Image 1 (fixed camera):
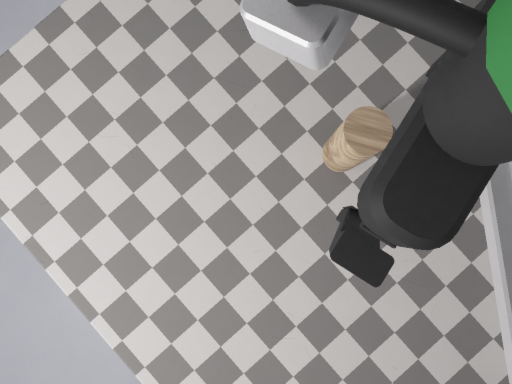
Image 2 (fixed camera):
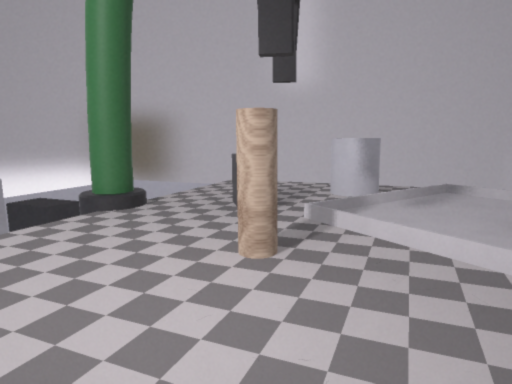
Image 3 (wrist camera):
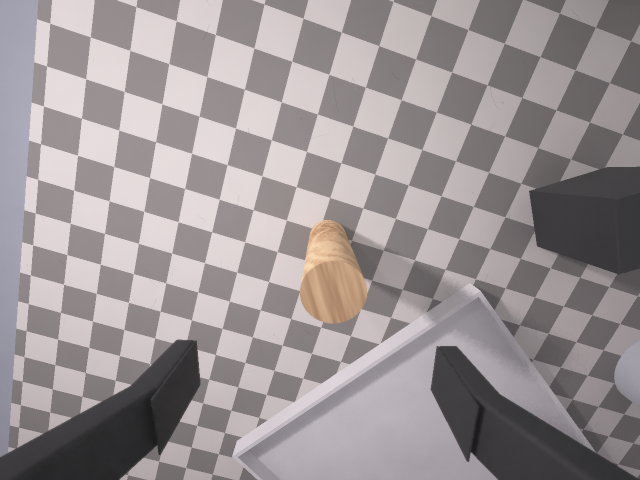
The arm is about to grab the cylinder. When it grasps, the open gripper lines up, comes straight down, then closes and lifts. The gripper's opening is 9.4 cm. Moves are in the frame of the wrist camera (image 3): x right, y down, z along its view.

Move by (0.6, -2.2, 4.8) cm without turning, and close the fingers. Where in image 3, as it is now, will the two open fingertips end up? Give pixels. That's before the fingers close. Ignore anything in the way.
(245, 286) and (410, 290)

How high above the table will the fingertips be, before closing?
8.9 cm

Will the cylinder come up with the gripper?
Yes

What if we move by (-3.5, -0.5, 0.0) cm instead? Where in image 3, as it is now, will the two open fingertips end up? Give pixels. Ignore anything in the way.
(111, 349) and (346, 355)

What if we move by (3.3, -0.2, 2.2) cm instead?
(288, 338) and (484, 343)
